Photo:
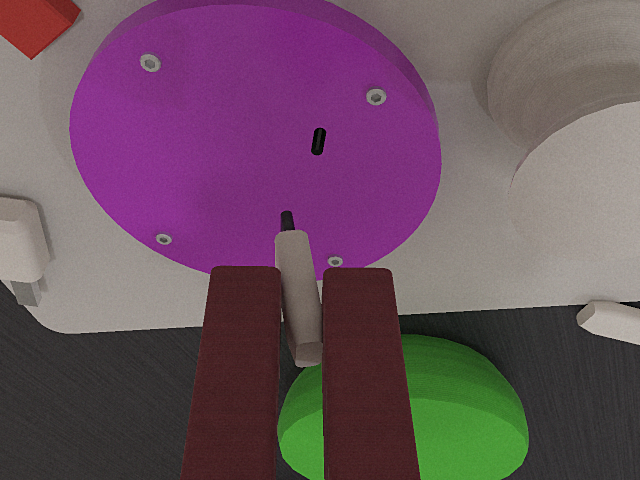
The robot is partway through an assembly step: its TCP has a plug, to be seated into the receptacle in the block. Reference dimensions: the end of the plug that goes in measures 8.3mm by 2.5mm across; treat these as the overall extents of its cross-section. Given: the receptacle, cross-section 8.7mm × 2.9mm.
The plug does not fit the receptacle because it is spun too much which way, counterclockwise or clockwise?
counterclockwise

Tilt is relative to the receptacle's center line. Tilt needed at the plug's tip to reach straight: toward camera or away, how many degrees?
Away, 2°

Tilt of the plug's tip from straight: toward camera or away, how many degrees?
Toward, 2°

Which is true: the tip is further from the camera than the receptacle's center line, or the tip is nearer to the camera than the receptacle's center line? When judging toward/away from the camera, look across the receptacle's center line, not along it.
Further

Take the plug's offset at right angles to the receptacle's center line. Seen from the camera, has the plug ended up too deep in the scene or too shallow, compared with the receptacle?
Too deep

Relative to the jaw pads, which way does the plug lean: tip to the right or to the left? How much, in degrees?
9° left

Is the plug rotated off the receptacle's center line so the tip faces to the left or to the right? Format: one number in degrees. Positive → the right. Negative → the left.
-13

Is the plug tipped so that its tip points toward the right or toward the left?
Its tip points toward the left.

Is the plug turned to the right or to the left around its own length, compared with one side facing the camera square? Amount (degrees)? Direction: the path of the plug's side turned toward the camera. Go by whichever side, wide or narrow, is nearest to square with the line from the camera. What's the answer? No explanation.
7° right

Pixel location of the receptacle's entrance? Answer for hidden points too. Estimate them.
(318, 141)

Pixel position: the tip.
(286, 222)

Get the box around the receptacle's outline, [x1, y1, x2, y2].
[311, 127, 326, 155]

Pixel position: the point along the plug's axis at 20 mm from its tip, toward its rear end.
(299, 300)

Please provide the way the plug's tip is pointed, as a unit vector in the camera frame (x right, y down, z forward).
[-0.17, -0.78, 0.60]

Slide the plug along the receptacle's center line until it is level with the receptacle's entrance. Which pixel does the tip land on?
(295, 143)
